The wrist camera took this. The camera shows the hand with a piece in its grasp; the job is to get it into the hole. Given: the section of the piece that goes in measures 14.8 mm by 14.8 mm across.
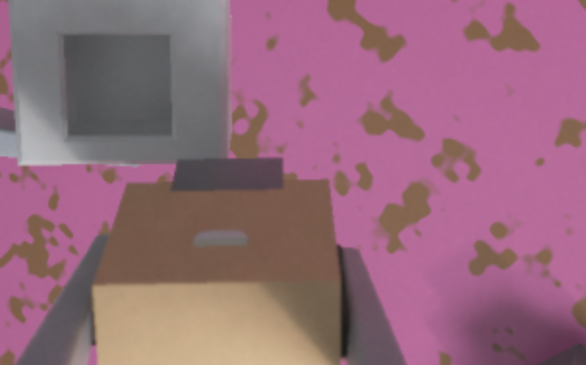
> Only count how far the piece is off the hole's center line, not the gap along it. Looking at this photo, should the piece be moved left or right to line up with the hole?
It should be moved left.
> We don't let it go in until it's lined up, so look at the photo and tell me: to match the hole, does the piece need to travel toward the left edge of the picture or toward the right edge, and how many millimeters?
Toward the left edge, 20 mm
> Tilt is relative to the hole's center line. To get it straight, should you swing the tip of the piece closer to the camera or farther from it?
farther
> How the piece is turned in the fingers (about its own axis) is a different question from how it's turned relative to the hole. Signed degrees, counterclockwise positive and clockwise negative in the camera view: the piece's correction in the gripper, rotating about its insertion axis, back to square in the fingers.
-5°
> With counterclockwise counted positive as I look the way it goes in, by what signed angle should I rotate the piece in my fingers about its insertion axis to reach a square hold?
-5°
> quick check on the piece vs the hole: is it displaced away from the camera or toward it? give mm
away from the camera, 11 mm
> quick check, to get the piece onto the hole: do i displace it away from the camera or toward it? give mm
toward the camera, 11 mm
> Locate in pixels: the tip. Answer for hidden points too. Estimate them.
(232, 204)
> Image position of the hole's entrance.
(117, 87)
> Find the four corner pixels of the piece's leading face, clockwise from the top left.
(180, 159), (280, 157), (282, 248), (184, 250)
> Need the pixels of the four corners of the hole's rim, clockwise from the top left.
(62, 36), (169, 36), (172, 137), (67, 137)
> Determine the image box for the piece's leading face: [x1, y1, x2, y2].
[180, 157, 282, 250]
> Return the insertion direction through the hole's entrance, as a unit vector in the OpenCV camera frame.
[-0.02, -0.22, 0.98]
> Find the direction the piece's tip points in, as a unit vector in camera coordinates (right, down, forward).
[-0.01, -0.25, 0.97]
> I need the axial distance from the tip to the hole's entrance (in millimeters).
6
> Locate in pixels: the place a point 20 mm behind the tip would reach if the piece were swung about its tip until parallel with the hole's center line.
(225, 270)
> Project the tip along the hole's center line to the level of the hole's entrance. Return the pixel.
(233, 189)
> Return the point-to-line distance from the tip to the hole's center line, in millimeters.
23
